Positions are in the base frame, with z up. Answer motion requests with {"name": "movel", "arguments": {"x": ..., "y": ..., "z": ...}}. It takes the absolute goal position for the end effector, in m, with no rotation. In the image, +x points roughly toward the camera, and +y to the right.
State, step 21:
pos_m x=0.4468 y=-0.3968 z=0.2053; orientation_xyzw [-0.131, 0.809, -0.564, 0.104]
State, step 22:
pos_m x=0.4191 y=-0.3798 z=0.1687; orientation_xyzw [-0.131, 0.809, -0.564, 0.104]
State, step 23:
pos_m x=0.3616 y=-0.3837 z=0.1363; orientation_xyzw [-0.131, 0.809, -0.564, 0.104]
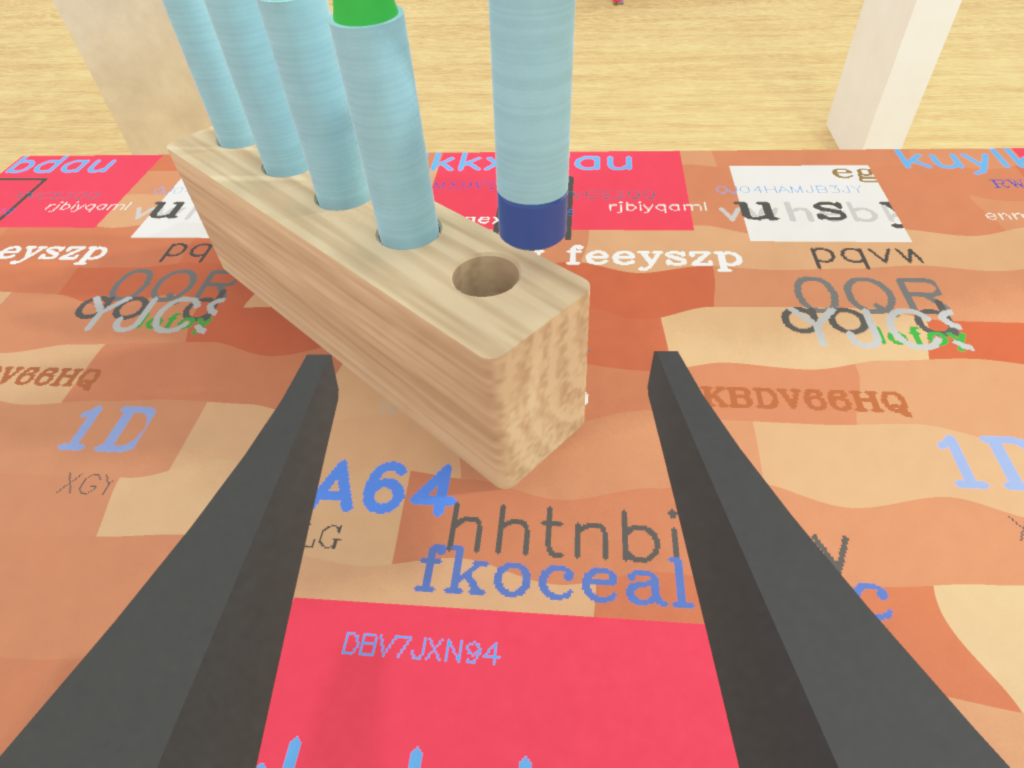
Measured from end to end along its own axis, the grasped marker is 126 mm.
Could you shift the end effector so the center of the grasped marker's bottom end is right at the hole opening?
{"name": "movel", "arguments": {"x": 0.3653, "y": -0.3956, "z": 0.1270}}

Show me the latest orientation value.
[-0.131, 0.809, -0.564, 0.104]
